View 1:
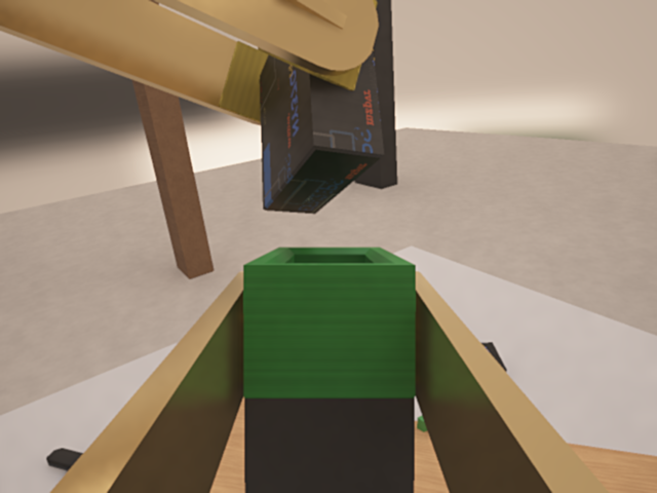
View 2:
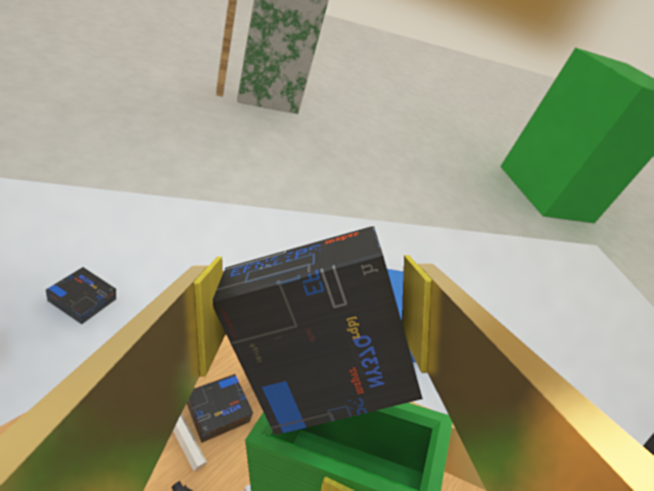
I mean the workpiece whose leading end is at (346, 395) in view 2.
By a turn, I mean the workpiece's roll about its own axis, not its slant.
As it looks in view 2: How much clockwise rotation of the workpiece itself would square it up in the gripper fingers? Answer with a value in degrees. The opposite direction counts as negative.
-0.5
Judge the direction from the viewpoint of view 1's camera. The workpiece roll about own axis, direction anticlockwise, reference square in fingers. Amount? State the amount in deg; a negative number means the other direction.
0.5
